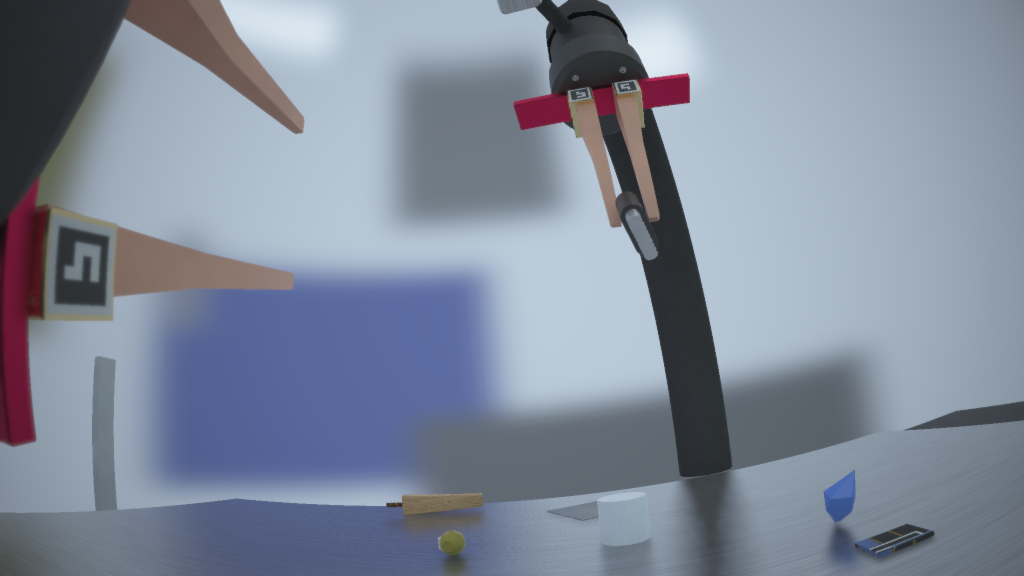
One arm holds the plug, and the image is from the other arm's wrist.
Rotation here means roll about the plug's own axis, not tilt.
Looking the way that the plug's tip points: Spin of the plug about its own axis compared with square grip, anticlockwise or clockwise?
clockwise

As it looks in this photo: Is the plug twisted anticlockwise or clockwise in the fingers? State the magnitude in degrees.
18° anticlockwise

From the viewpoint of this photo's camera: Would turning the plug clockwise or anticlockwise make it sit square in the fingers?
clockwise

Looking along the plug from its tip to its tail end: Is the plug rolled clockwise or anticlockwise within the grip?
anticlockwise
